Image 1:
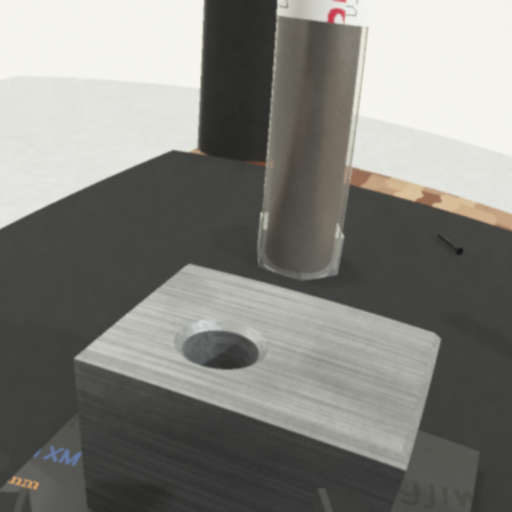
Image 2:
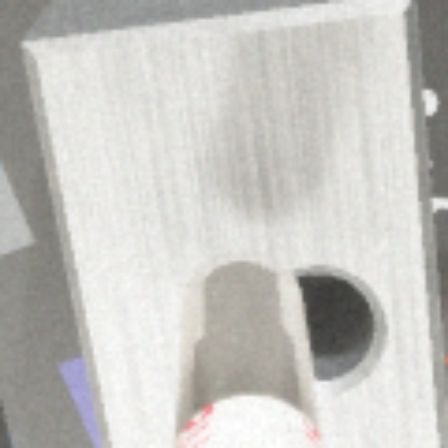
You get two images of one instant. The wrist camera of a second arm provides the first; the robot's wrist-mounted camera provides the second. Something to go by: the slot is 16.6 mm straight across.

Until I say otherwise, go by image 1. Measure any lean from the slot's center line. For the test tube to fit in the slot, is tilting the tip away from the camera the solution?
No
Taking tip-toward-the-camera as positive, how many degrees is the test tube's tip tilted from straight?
-2 degrees
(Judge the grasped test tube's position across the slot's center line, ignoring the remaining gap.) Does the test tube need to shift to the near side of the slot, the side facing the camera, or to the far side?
near
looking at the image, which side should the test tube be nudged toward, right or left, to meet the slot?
left
